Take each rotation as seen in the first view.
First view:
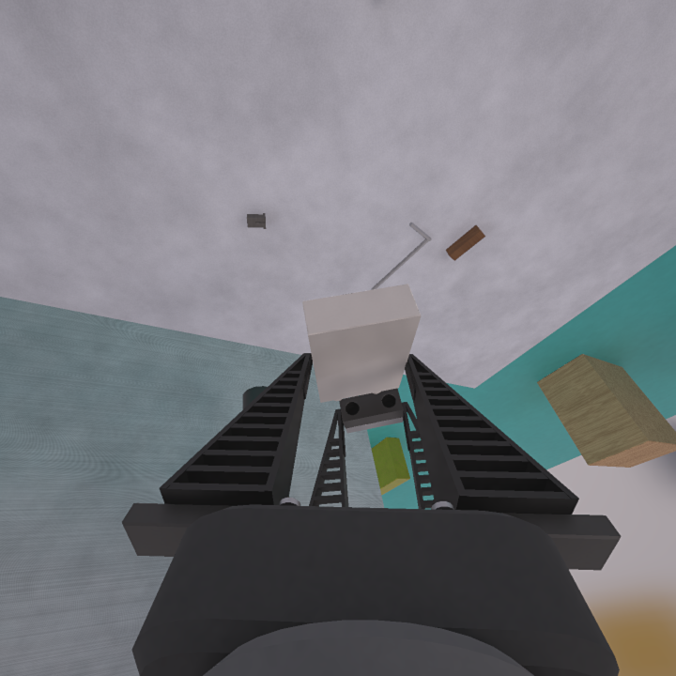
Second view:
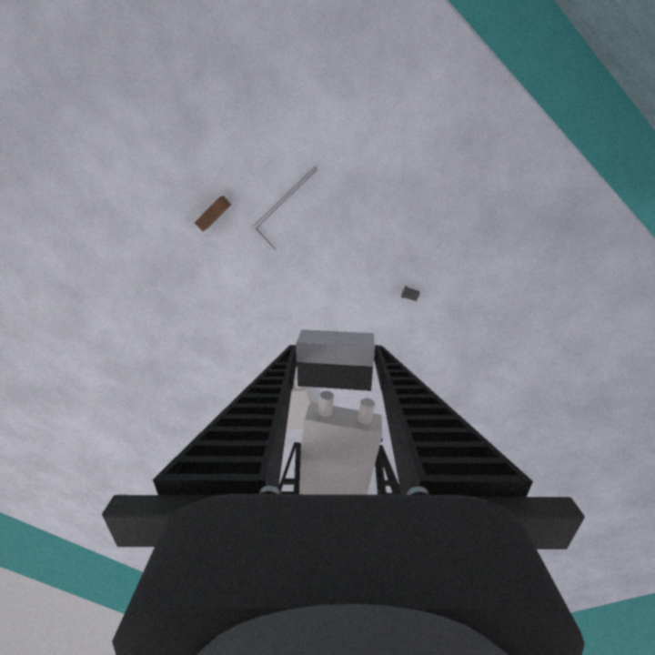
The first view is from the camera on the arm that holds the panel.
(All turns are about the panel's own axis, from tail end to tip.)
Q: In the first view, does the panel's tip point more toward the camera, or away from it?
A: Away
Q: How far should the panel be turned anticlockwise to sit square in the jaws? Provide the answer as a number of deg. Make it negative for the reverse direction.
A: -12.4
